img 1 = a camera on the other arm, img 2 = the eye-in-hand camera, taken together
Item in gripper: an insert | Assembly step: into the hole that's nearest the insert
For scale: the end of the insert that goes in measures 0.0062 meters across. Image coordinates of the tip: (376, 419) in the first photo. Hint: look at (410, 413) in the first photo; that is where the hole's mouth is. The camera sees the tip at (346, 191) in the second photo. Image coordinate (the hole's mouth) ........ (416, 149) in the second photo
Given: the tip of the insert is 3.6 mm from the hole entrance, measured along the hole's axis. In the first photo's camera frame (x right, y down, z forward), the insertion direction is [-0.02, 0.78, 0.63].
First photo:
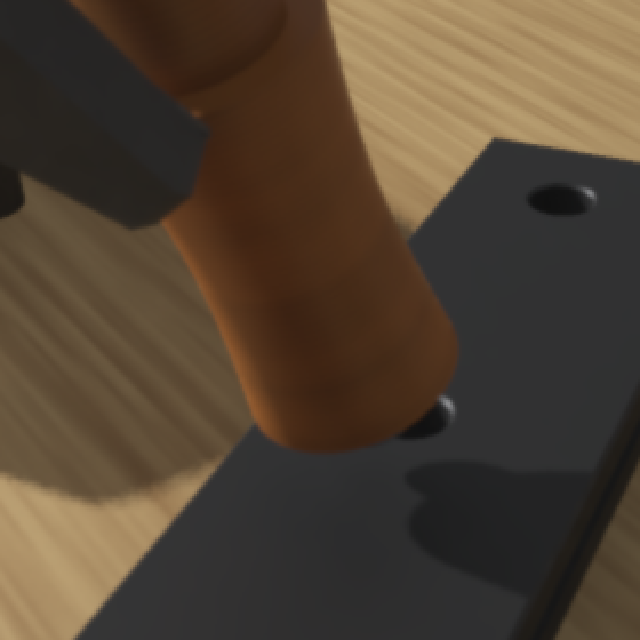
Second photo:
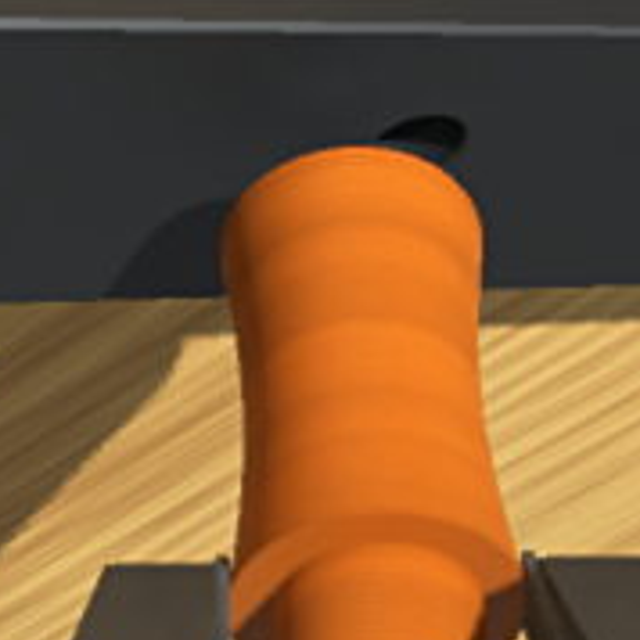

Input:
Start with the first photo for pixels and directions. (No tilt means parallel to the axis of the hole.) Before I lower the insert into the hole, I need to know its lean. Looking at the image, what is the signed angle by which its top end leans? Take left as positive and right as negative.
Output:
16°
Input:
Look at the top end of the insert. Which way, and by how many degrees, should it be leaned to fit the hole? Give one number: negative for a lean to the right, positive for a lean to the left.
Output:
-16°
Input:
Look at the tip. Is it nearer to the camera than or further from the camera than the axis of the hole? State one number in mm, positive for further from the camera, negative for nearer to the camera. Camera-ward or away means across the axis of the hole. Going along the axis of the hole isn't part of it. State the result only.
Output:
-5.6
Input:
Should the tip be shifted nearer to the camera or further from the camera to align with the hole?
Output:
further
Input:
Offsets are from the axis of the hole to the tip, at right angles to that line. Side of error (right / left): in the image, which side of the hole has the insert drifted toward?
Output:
Left
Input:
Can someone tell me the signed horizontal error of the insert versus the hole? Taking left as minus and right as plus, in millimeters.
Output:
-2.8 mm
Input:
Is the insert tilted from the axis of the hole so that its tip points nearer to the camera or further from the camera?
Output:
further
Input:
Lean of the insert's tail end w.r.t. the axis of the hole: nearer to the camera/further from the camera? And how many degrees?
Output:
nearer, 10 deg
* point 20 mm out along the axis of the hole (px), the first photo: (402, 196)
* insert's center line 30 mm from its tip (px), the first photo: (230, 111)
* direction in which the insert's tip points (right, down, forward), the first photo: [0.23, 0.61, 0.76]
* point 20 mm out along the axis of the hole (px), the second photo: (500, 400)
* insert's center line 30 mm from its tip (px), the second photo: (371, 537)
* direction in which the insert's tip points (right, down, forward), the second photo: [0.02, -0.75, 0.66]
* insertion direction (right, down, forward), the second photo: [-0.21, -0.87, 0.45]
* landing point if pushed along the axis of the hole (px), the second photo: (332, 148)
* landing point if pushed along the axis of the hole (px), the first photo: (378, 455)
